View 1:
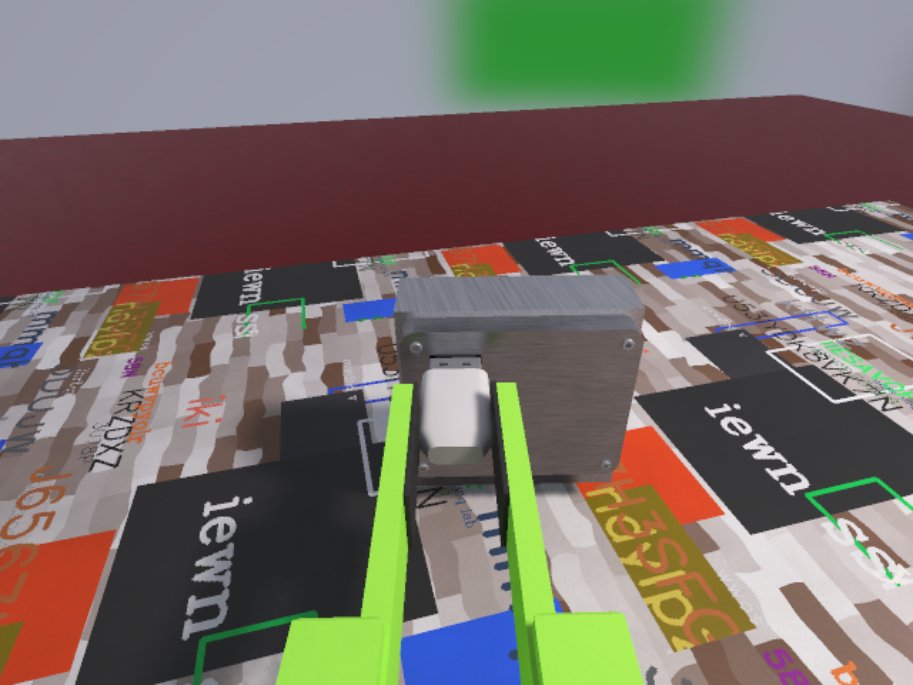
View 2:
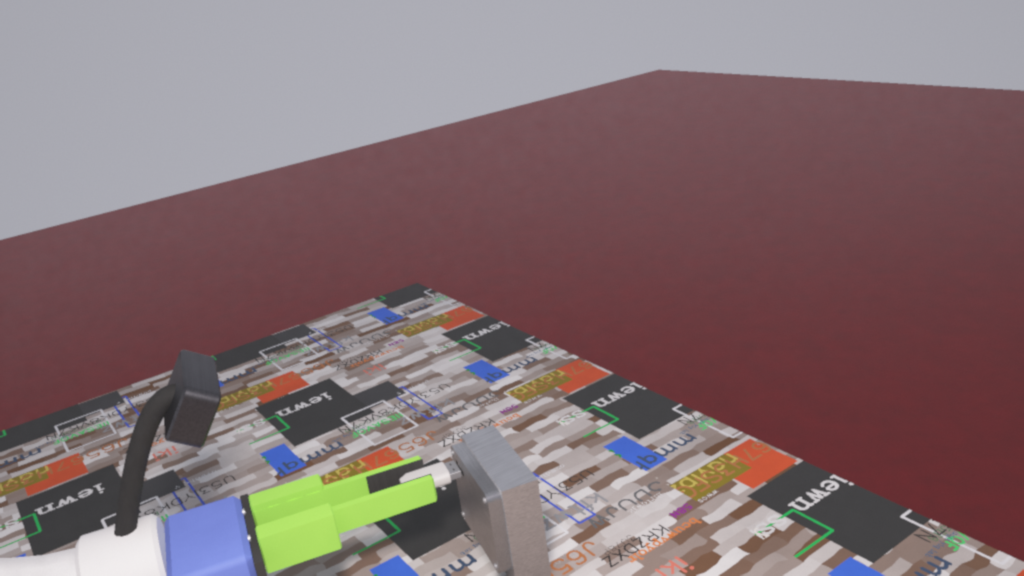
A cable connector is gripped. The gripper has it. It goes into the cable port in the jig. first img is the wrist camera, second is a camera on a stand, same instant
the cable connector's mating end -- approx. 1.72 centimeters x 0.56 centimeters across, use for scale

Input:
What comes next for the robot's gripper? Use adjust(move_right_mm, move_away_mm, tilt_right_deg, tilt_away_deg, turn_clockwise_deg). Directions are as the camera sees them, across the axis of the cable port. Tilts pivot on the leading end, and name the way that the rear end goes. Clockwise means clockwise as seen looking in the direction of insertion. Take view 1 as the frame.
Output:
adjust(0.1, 0.2, 0, 0, 0)

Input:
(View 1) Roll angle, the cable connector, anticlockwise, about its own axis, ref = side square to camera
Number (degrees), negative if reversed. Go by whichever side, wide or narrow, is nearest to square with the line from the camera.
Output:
+1
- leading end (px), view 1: (455, 364)
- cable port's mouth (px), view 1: (455, 362)
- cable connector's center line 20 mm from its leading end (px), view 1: (455, 401)
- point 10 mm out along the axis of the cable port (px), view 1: (455, 379)
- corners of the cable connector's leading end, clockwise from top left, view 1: (429, 357), (480, 357), (480, 370), (429, 371)
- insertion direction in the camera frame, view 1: [-0.02, -0.54, 0.84]
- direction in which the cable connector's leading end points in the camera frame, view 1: [-0.01, -0.54, 0.84]
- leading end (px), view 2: (457, 468)
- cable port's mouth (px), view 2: (459, 468)
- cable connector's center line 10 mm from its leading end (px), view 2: (445, 472)
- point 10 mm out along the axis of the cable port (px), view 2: (447, 472)
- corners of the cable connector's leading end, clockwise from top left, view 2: (453, 459), (460, 470), (462, 477), (454, 466)
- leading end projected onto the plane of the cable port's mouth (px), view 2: (459, 467)
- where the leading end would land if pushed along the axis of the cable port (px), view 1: (455, 361)

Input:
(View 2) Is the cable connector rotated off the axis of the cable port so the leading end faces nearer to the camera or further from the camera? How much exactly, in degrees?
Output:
1° nearer
